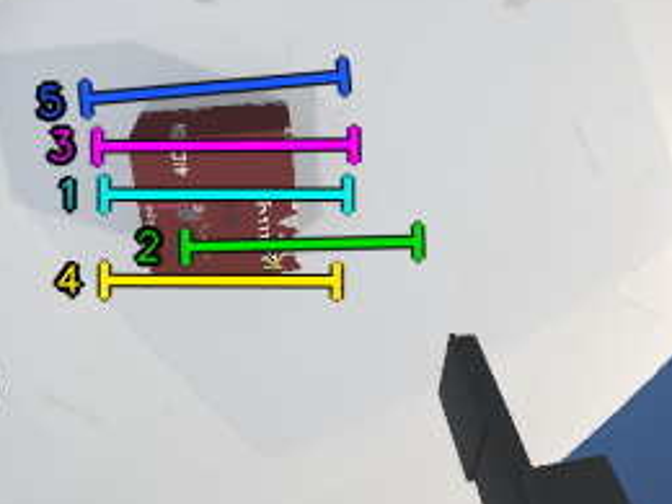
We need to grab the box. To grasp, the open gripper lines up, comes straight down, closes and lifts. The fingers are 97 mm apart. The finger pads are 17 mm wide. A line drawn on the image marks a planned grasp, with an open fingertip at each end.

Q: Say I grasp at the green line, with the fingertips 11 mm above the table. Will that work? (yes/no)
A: no
